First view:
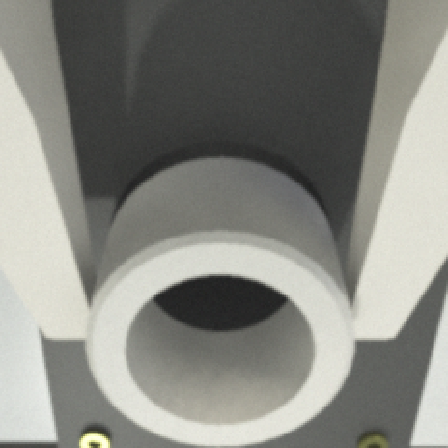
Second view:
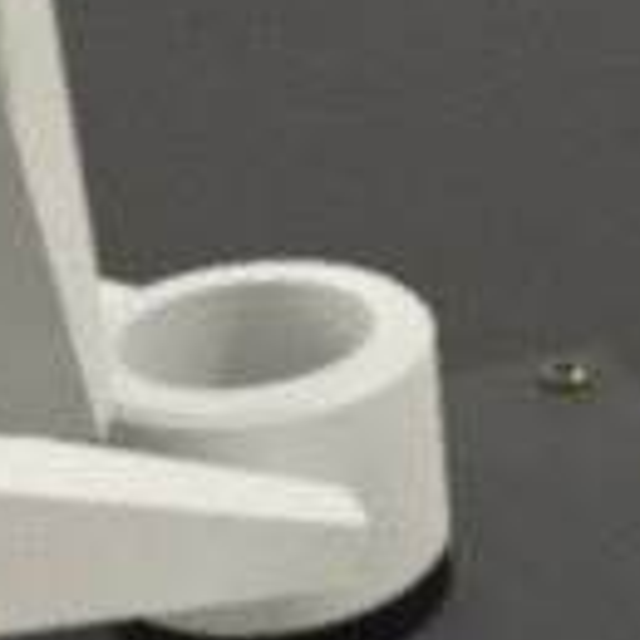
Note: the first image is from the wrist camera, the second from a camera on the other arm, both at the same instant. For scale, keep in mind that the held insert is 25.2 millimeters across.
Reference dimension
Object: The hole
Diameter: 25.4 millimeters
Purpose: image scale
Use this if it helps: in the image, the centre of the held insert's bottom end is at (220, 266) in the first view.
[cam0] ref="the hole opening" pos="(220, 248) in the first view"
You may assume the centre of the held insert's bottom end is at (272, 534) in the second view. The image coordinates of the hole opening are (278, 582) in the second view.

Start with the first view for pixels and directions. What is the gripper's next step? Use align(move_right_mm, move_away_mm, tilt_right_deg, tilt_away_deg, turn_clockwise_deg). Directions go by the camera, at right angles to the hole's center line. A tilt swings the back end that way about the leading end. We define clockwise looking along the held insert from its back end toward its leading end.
align(0.0, 0.0, 0, 0, 0)
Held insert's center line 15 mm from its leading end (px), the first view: (220, 349)
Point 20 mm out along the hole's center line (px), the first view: (220, 355)
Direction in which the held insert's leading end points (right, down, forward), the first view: [0.00, -0.61, 0.79]
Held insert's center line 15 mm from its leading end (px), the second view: (246, 344)
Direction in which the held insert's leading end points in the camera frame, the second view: [0.08, 0.87, 0.49]
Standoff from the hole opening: 4 mm
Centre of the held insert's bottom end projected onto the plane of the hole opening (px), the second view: (279, 582)
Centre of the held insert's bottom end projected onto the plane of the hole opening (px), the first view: (220, 248)
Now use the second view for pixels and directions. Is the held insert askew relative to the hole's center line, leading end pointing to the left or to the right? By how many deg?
0 deg
